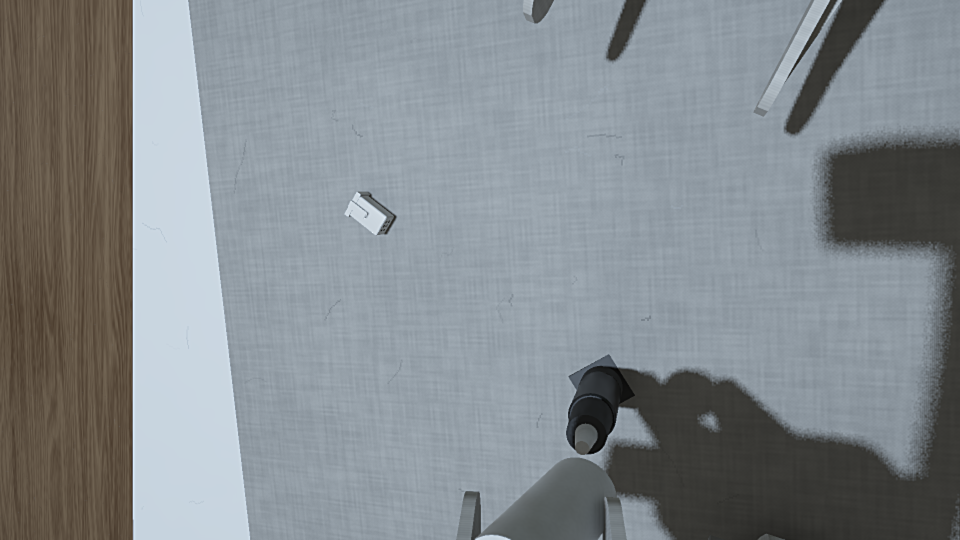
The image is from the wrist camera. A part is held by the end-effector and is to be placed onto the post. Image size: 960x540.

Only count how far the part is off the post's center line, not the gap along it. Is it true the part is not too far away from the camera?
Yes
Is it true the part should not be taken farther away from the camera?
No
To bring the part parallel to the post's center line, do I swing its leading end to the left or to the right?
Left
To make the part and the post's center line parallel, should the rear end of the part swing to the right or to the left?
Right
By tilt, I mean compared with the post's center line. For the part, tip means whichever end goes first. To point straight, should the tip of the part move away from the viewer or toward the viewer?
away
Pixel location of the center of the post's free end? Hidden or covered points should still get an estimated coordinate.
[582, 448]
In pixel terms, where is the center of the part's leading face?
[581, 493]
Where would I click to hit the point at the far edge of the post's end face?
[580, 454]
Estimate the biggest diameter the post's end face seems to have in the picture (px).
15
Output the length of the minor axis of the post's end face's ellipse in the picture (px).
13
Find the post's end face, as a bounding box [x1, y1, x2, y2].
[574, 441, 589, 455]
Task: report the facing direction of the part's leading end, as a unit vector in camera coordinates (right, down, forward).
[0.48, -0.07, 0.88]
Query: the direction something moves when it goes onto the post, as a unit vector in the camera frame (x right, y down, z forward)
[0.26, -0.07, 0.96]
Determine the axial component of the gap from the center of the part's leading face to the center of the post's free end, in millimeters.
29
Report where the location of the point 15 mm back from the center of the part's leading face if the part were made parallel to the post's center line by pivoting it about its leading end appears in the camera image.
[572, 526]
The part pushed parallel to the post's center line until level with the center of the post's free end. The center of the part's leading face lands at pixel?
[593, 446]
